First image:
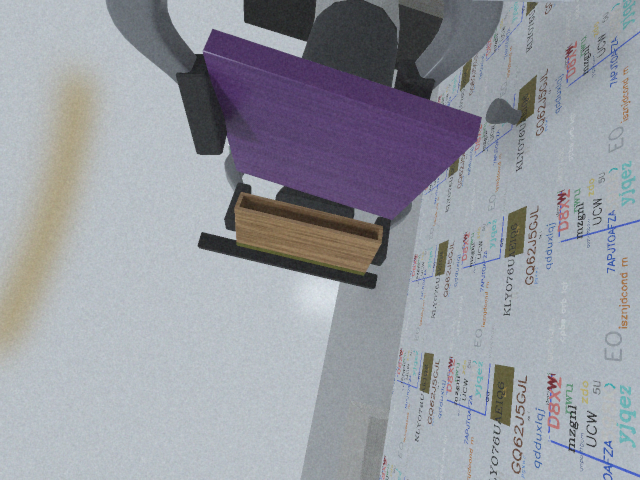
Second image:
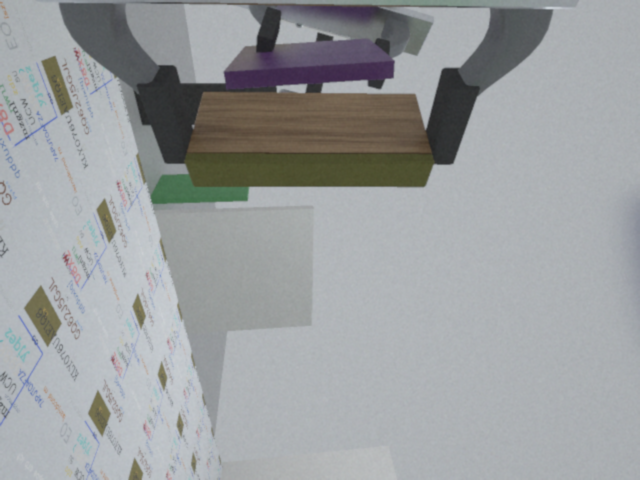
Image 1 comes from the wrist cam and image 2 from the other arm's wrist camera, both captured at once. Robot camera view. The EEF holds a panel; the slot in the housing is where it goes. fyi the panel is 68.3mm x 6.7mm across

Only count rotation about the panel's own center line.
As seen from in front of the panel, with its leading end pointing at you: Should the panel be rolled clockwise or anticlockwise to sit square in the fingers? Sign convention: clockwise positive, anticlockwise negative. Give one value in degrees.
+17

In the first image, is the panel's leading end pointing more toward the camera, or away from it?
away

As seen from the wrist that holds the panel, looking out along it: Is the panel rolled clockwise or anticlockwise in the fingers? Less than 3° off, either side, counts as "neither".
clockwise

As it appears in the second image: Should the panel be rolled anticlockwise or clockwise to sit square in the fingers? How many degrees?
17° clockwise

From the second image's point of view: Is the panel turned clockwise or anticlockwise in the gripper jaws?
anticlockwise
